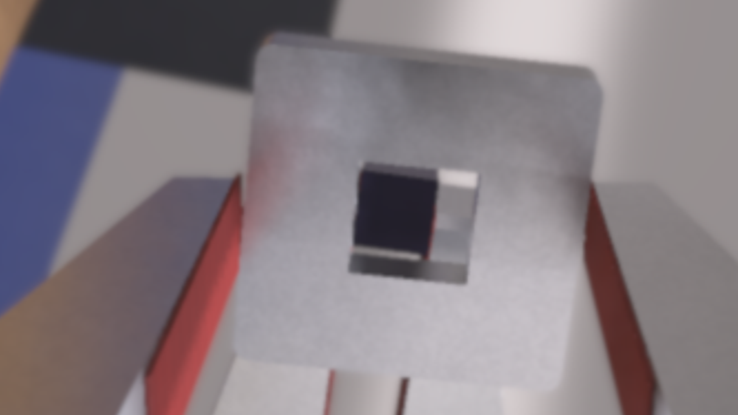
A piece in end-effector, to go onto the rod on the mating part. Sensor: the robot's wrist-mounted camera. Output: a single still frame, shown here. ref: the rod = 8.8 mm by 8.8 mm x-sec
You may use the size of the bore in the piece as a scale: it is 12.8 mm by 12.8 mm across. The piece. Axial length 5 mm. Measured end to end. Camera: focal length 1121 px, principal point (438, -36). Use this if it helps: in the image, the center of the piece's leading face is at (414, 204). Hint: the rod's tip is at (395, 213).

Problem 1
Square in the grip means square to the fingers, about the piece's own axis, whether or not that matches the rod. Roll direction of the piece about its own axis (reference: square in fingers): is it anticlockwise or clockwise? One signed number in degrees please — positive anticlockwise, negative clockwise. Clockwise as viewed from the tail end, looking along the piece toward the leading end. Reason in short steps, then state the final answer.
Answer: Across its leading end, its midline runs from (251, 186) to (577, 221)
Square in the fingers, that would run from (251, 202) to (578, 206)
So it's rolled about 6° clockwise
Answer: -6

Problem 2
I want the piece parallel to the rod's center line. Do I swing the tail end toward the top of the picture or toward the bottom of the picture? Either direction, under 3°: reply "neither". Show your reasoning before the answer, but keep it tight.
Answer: Leading end at (414, 204)
10 mm back along its center line: (412, 246)
If it were straight, that would be at (415, 227)
The difference has a component of 19.5 px toward the bottom of the picture
At about 9.84 px/mm, that's 19.5 / 9.84 = 2.0 mm
Its tail end leans asin(2.0 / 10) = 12° that way, so its leading end points toward the top of the picture
Answer: up

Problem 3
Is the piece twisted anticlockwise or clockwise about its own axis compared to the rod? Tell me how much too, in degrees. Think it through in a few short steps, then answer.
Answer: Across its leading end, its midline runs from (251, 186) to (577, 221)
Matched to the rod, that would run from (252, 181) to (576, 227)
So it's rolled about 2° anticlockwise
Answer: 2° anticlockwise

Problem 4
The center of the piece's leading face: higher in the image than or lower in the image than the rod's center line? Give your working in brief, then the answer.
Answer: Leading end at (414, 204), rod at (395, 213)
Gap along the axis ≈ 3.9 mm
Pushed straight on, it lands at (414, 196)
Its miss has a component of 16.8 px toward the top of the picture
Scale that way ≈ 8.78 px/mm
Offset = 16.8 / 8.78 = 1.9 mm
Answer: higher

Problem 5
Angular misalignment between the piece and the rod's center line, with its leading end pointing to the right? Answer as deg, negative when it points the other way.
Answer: 2
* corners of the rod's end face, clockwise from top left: (362, 169), (439, 180), (428, 257), (351, 246)
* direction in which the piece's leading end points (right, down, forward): [0.01, -0.22, 0.98]
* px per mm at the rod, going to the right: 8.8
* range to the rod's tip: 13.0 cm
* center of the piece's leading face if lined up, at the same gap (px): (395, 221)
